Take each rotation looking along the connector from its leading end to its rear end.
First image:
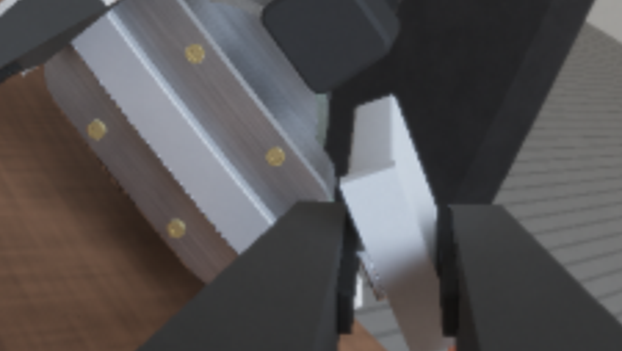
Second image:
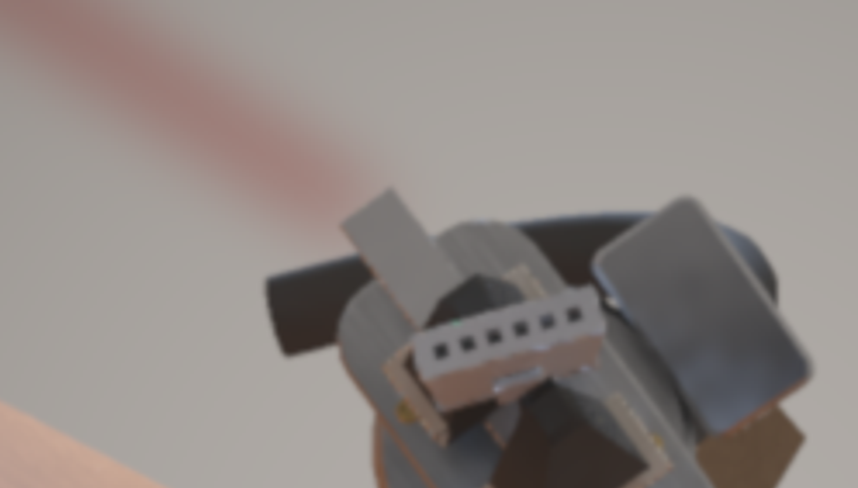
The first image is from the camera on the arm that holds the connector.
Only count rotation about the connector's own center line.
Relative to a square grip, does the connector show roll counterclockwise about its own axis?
No
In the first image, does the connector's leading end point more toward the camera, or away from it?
Away
